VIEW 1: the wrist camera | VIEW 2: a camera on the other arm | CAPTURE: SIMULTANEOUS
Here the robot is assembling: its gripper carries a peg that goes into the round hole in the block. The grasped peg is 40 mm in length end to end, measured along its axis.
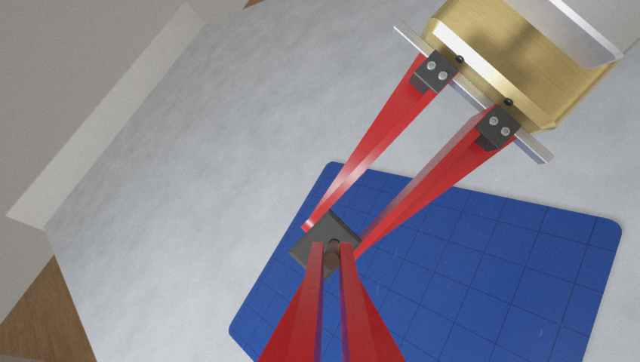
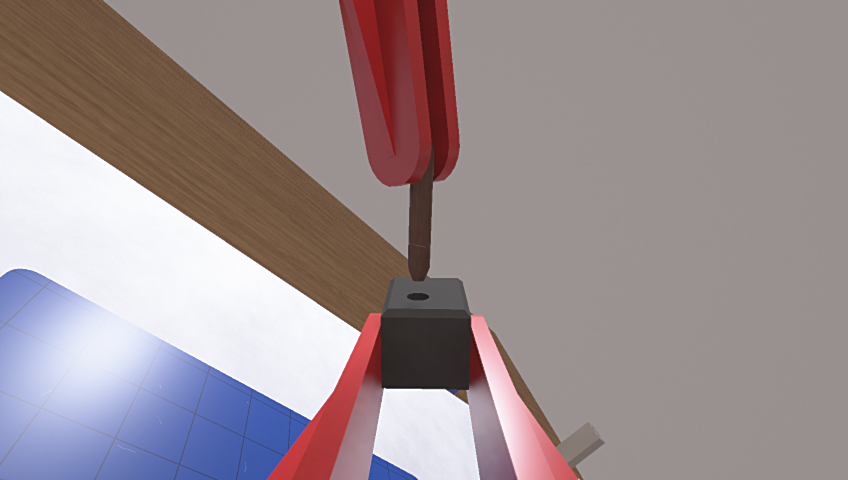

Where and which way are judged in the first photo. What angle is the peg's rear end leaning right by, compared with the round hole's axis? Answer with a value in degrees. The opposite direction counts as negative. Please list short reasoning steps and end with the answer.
Tip at (334, 246)
30 mm back along its center line: (331, 256)
If it were straight, that would be at (334, 255)
The difference has a component of 2.9 px left
At about 2.33 px/mm, that's 2.9 / 2.33 = 1.2 mm
Its rear end leans asin(1.2 / 30) = 2° that way, so its tip points right
Final answer: -2
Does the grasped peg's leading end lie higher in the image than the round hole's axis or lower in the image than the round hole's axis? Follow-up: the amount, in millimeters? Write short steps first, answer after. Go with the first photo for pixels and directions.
Tip at (334, 246), round hole at (334, 244)
Gap along the axis ≈ 5.3 mm
Pushed straight in, it lands at (334, 244)
Its miss has a component of 0.2 px up in the image
Scale that way ≈ 1.88 px/mm
Offset = 0.2 / 1.88 = 0.1 mm
Final answer: higher, 0.1 mm
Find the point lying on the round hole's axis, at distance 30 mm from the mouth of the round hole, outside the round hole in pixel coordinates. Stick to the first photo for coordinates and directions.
(334, 254)
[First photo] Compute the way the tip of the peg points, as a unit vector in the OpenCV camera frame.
[0.08, 0.04, 1.00]
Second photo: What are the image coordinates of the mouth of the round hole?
(418, 296)
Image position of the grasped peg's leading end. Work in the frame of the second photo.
(418, 280)
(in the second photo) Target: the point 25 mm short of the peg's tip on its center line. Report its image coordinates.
(420, 196)
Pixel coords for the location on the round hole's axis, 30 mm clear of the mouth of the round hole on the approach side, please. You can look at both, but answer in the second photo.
(418, 198)
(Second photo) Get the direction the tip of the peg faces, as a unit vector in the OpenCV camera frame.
[-0.03, 0.98, 0.19]
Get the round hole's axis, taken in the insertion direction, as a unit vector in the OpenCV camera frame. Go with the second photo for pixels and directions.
[-0.01, 0.97, 0.22]
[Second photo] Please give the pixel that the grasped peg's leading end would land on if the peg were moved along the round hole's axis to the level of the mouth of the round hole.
(418, 296)
